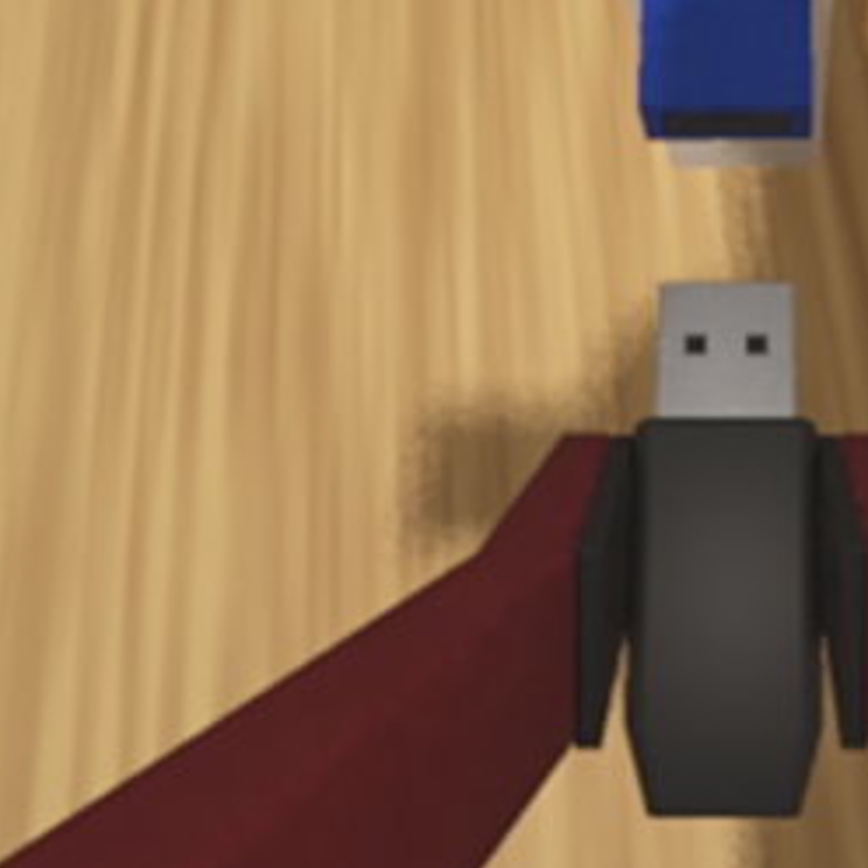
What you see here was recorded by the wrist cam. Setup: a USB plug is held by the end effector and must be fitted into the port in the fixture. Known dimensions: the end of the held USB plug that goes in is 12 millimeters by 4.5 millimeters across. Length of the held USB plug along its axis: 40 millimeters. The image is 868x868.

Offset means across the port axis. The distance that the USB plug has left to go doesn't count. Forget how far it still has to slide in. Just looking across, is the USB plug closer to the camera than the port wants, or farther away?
farther away
